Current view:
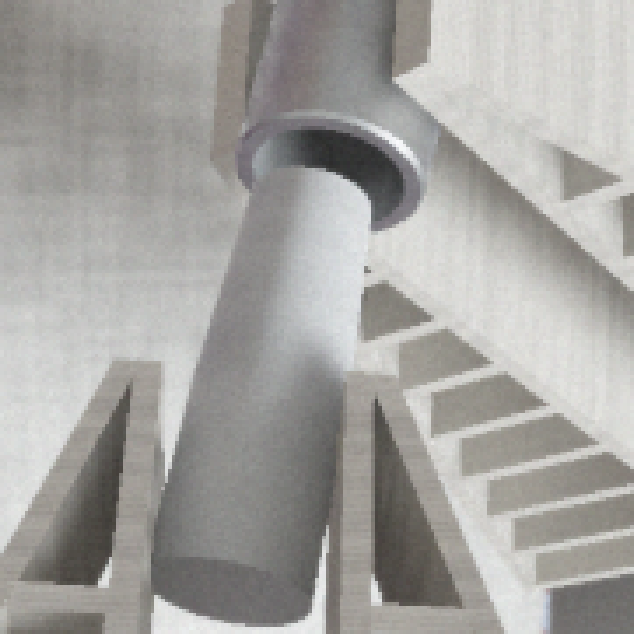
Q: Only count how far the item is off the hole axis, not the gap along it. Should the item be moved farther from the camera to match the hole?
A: Yes

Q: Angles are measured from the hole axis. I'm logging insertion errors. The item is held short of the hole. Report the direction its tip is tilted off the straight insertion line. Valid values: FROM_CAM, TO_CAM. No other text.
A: TO_CAM

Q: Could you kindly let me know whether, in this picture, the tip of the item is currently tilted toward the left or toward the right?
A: The tip is tilted toward the left.

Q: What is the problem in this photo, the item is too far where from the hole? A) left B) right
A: A

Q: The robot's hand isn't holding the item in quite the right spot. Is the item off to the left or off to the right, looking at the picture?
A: It's off to the left.

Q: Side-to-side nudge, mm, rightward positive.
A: 1 mm
